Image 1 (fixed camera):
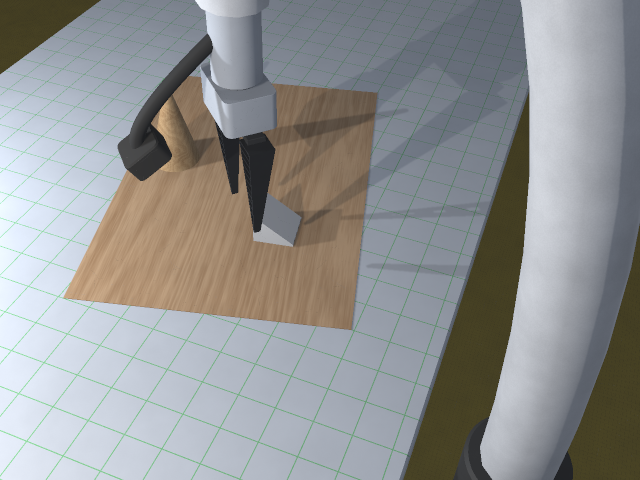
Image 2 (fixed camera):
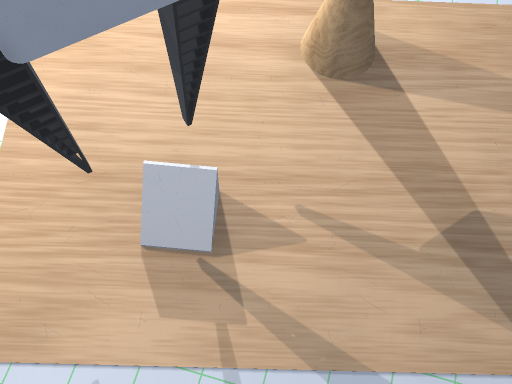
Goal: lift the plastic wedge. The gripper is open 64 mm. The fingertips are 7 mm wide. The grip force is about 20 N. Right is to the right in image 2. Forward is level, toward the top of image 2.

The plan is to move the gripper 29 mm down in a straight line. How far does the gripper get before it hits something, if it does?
All the way
